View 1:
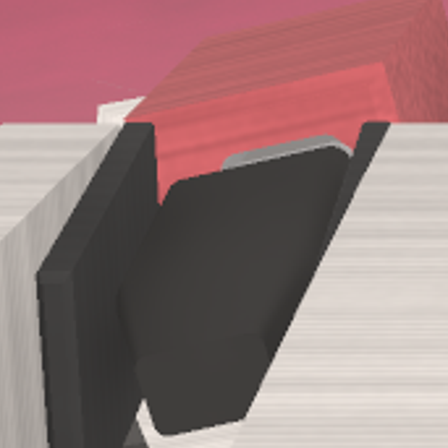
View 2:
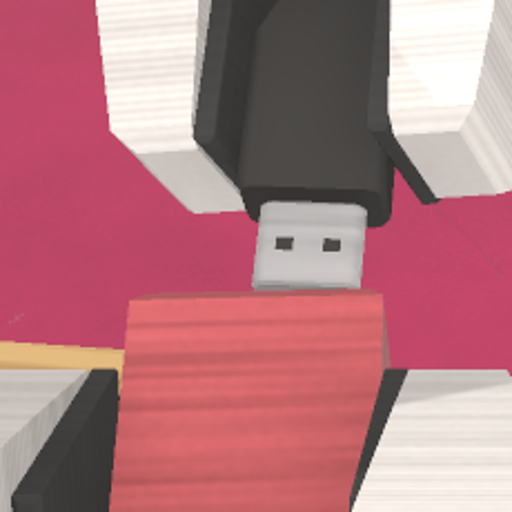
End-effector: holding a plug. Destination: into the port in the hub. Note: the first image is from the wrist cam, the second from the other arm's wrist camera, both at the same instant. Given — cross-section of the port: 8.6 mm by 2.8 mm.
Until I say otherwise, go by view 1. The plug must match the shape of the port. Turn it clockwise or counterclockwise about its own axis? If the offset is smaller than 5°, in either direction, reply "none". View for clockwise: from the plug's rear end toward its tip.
none
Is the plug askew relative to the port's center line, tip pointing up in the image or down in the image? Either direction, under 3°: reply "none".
Up
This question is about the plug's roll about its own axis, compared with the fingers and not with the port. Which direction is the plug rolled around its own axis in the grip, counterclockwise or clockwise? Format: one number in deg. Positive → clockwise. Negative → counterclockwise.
-14
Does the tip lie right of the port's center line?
Yes
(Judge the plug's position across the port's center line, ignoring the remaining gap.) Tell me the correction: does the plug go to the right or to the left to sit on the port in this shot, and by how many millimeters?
To the left, 1 millimeter
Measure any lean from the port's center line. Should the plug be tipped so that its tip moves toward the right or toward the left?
Its tip should move toward the right.
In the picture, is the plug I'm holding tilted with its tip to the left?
Yes
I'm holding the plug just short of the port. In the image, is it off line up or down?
up
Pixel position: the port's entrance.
(283, 164)
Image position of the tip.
(292, 168)
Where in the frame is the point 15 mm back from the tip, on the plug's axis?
(249, 279)
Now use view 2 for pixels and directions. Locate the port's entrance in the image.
(281, 326)
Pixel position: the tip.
(305, 290)
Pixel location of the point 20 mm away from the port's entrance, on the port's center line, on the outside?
(291, 103)
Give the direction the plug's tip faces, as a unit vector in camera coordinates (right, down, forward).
[-0.02, 0.88, -0.47]
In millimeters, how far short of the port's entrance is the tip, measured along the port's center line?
3 mm
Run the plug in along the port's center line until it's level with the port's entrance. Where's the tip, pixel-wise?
(304, 329)
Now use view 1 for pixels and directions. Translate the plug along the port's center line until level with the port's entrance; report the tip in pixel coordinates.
(305, 150)
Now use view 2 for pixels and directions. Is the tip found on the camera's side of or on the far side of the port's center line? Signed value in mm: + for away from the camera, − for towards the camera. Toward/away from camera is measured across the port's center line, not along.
0
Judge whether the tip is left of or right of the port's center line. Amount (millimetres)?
2 mm right
